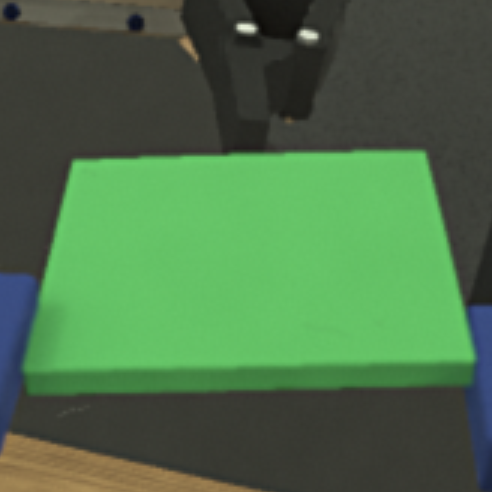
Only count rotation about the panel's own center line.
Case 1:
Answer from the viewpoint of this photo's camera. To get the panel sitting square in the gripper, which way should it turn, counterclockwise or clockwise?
Clockwise
